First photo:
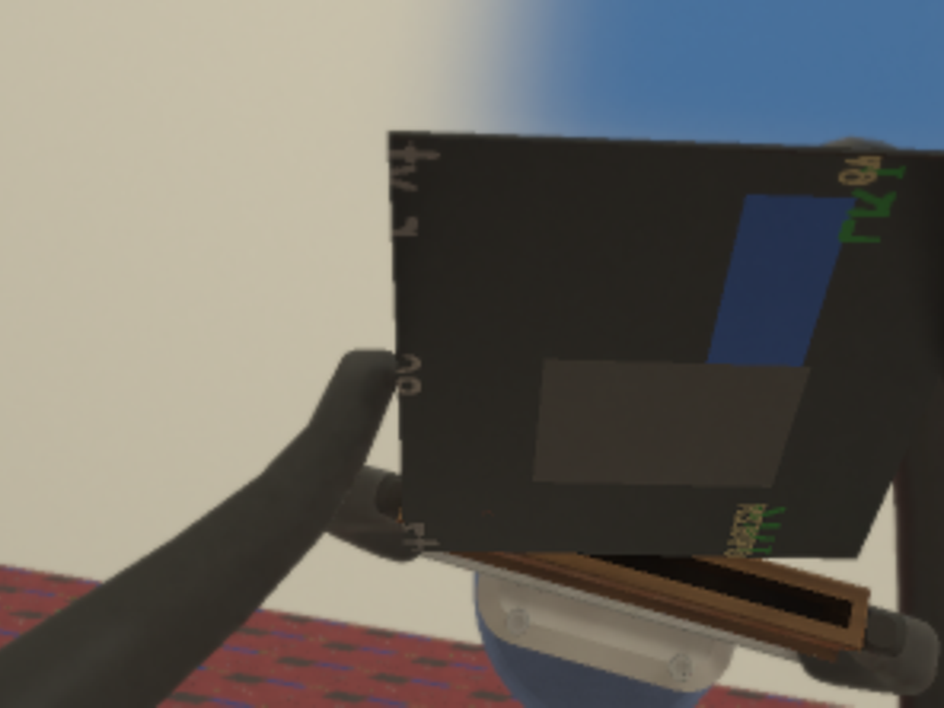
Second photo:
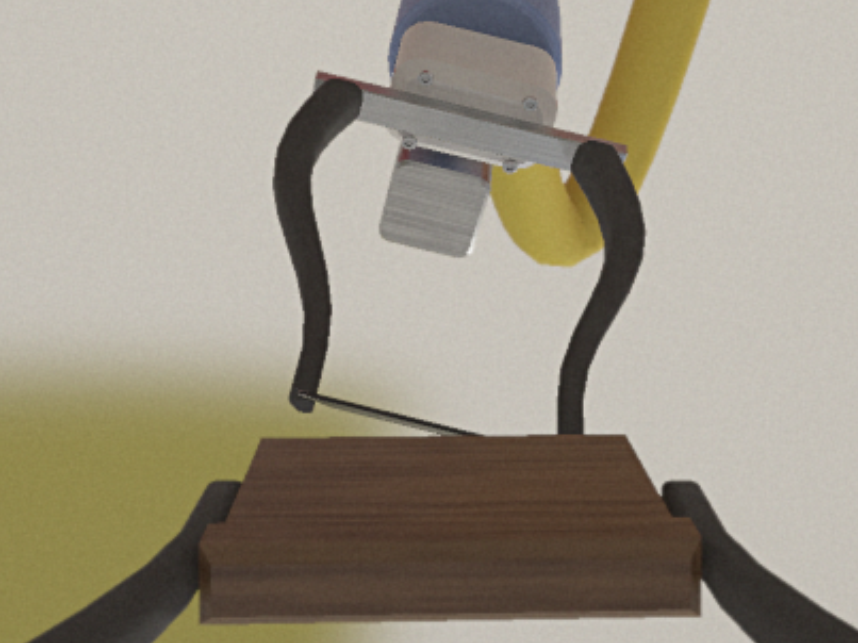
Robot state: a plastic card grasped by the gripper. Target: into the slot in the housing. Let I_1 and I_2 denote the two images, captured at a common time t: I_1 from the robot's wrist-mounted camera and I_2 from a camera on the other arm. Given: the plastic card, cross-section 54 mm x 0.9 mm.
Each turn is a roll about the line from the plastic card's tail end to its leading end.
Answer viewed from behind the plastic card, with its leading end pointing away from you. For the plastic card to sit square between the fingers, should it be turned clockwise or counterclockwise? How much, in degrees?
1° clockwise
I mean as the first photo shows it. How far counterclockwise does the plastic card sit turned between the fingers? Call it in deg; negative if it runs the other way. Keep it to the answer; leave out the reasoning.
1
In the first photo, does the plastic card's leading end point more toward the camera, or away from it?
away
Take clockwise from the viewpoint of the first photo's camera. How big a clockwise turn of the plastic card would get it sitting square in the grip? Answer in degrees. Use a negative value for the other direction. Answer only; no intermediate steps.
1
